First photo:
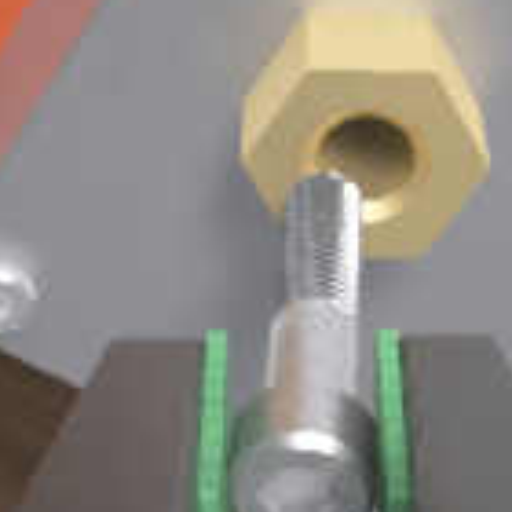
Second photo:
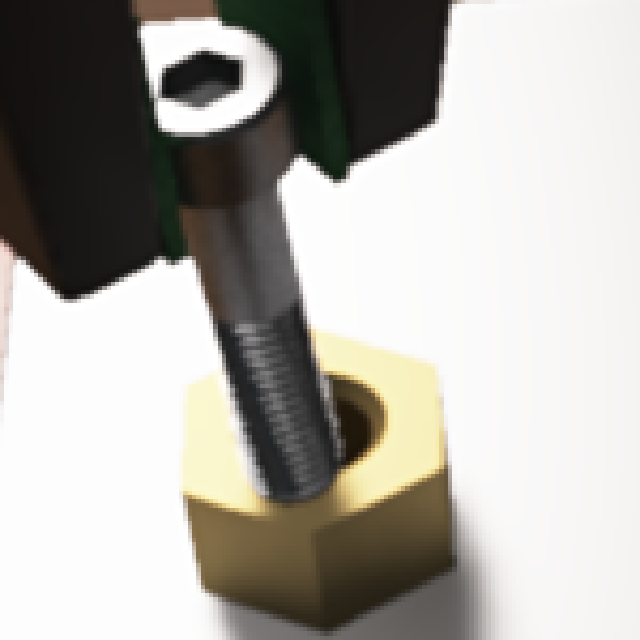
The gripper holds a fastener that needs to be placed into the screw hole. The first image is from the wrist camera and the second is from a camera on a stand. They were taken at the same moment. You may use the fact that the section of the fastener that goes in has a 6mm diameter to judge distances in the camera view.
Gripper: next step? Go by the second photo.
Swing the fastener's tail end 3 degrees to the right and 3 degrees away from the viewer, pivoting on its leading end. Shift the fastener 1 mm to the right and 4 mm away from the viewer. Then guide it straight in.
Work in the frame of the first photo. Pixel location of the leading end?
[324, 203]
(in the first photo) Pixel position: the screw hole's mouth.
[365, 166]
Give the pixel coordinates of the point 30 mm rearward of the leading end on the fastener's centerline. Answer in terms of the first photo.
[302, 472]
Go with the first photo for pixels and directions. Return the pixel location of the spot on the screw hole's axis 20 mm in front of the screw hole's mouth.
[377, 325]
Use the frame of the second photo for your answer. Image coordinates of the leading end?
[294, 470]
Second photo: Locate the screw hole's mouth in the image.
[311, 425]
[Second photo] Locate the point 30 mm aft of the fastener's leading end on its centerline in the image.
[209, 109]
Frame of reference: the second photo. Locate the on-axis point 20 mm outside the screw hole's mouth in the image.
[272, 179]
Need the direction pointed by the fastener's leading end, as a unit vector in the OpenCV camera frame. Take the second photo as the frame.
[0.03, 0.70, 0.71]
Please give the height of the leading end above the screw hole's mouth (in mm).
0 mm
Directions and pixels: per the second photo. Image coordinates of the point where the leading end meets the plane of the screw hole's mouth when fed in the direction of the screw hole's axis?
[295, 474]
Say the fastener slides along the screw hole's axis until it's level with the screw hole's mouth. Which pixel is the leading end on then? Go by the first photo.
[324, 201]
